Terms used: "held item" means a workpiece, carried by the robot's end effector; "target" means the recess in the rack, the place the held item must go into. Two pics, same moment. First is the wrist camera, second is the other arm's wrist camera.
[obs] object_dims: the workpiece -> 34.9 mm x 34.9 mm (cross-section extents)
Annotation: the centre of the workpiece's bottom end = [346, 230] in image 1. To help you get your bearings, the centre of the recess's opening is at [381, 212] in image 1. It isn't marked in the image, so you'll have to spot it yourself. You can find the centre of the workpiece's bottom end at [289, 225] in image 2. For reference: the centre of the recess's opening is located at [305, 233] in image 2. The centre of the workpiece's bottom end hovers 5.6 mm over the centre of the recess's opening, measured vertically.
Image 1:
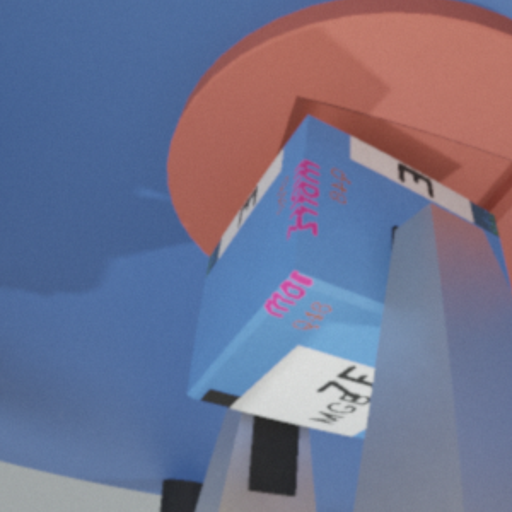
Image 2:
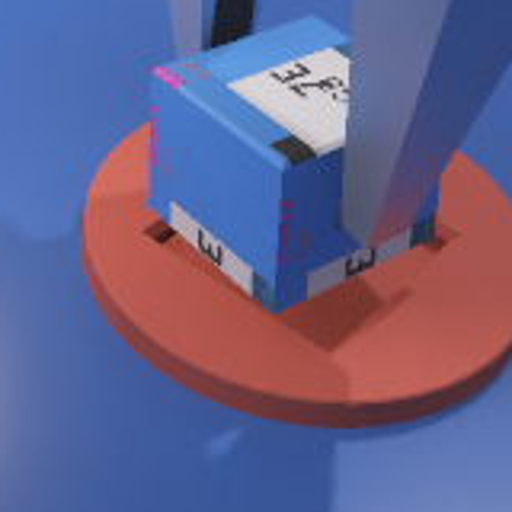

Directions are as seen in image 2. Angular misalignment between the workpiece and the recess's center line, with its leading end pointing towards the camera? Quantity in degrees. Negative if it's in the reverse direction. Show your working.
If it were straight, the workpiece would be seen about 50° from end-on
It's seen about 54° from end-on
Its rear end leans 54 - 50 = 4° further from the camera, so its leading end points nearer to the camera
Answer: 4
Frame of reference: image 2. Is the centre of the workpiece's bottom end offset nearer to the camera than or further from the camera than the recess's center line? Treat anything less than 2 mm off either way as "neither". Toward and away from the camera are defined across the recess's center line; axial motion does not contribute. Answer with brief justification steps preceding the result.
Image 2: leading end at [289, 225], recess at [305, 233]
Image 1: leading end at [346, 230], recess at [381, 212]
Let g be the gap along the axis, d the offset away from image 2's camera, and s the offset to the right in image 2
s ≈ -2.9 mm
In image 2 it looks 0.8 mm out along the axis: 0.77 g + 0.64 d = 0.8
In image 1 it looks -5.9 mm across the axis (right is positive): 0.99 d + 0.15 s = -5.9
Solving: g = 5.6 mm, d = -5.5 mm
Answer: Nearer
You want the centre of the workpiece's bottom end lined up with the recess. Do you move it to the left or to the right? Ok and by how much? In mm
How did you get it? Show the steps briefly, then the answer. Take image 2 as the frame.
Leading end at [289, 225], recess at [305, 233]
Gap along the axis ≈ 5.6 mm
Pushed straight in, it lands at [285, 251]
Its miss has a component of 16.9 px to the left
Scale that way ≈ 5.74 px/mm
Offset = 16.9 / 5.74 = 2.9 mm
Answer: Right, 2.9 mm
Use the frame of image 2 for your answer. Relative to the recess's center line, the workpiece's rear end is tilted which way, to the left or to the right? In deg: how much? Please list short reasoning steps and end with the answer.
Leading end at [289, 225]
20 mm back along its center line: [296, 125]
If it were straight, that would be at [306, 131]
The difference has a component of 11.2 px to the left
At about 6.02 px/mm, that's 11.2 / 6.02 = 1.9 mm
Its rear end leans asin(1.9 / 20) = 5° that way, so its leading end points to the right
Answer: Left, 5 degrees
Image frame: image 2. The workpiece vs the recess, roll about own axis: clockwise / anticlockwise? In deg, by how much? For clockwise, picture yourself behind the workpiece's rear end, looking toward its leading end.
Clockwise, 15 degrees
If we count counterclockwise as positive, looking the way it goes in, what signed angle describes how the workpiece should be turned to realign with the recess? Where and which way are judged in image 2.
15°
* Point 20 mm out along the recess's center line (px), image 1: [380, 312]
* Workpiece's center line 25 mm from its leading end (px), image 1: [346, 362]
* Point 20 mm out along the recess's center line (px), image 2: [322, 142]
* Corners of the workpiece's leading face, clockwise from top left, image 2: [154, 210], [303, 150], [426, 241], [273, 314]
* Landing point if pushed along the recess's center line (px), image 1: [347, 204]
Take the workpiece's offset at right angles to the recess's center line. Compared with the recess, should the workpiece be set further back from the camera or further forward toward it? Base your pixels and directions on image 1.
Further back
